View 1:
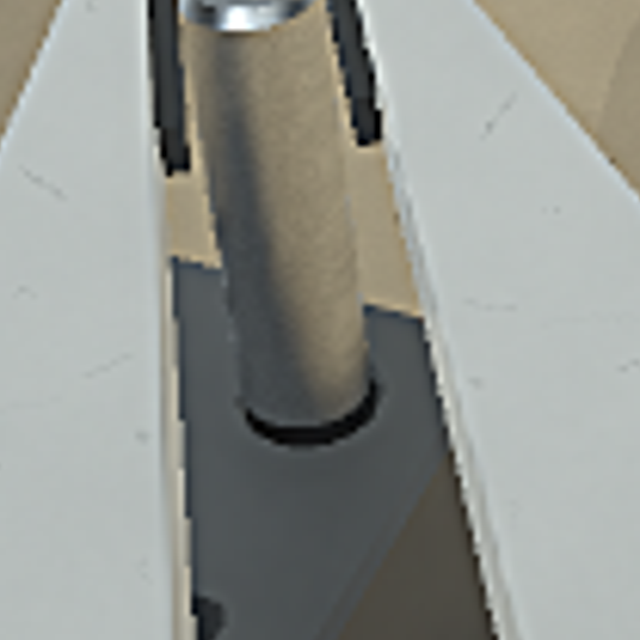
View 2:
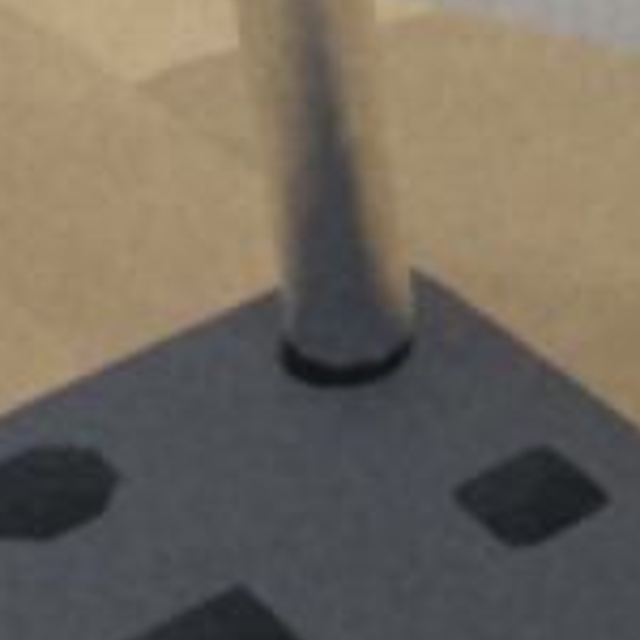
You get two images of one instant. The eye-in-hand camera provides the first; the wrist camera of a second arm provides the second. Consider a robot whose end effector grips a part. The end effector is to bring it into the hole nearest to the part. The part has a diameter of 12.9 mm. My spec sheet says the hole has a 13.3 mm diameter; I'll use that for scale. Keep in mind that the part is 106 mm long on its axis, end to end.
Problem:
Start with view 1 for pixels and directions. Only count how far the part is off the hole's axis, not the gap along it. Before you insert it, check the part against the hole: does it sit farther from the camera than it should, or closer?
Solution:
Closer
